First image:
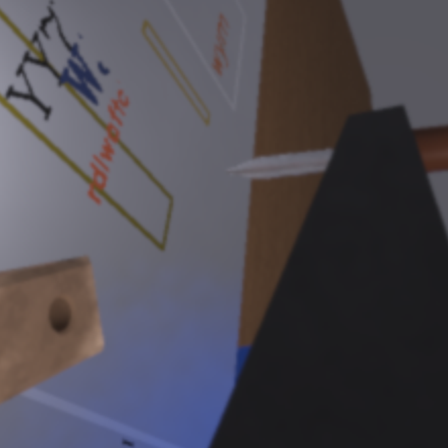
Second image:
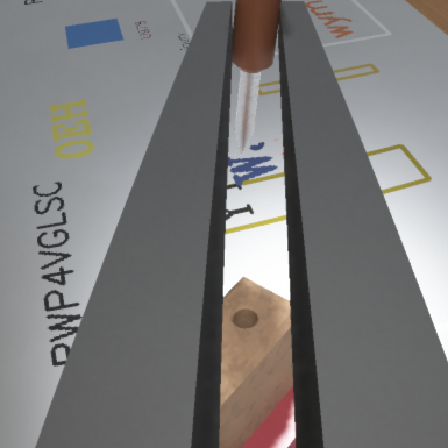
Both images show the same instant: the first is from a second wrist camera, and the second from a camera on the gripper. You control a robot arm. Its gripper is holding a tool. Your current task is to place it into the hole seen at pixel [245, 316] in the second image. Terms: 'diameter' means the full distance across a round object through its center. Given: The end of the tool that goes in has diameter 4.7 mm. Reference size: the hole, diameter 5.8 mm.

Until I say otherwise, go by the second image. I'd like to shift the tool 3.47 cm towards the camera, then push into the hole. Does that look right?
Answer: Not yet. Tilt the tool's back end 6° left, pivoting on its tip. Then make that move, and push it straight in.
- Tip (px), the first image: [227, 171]
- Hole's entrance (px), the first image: [63, 314]
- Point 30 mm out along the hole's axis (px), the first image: [225, 286]
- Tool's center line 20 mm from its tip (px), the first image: [316, 161]
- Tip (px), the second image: [241, 152]
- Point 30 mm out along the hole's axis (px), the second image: [243, 229]
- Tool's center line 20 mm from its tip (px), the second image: [248, 86]
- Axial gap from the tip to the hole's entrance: 2.26 cm
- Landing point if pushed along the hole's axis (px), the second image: [243, 216]
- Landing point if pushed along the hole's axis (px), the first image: [132, 189]

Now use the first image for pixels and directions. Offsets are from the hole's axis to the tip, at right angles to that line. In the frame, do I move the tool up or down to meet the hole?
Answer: down

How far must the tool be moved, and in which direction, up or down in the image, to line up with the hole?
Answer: 21.6 mm down
